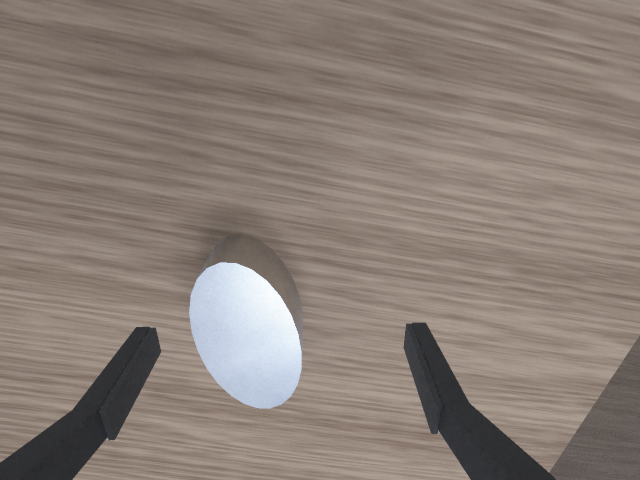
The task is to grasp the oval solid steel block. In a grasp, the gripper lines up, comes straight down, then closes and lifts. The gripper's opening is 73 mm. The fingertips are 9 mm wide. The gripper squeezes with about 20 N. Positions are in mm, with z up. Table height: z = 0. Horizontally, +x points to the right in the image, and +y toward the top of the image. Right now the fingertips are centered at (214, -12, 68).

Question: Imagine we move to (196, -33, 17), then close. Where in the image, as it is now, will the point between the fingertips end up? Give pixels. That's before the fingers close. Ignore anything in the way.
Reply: (251, 301)

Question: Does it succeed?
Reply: Yes

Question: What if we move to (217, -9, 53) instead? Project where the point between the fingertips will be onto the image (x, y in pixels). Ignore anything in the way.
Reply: (294, 299)

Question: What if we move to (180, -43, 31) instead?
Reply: (209, 339)
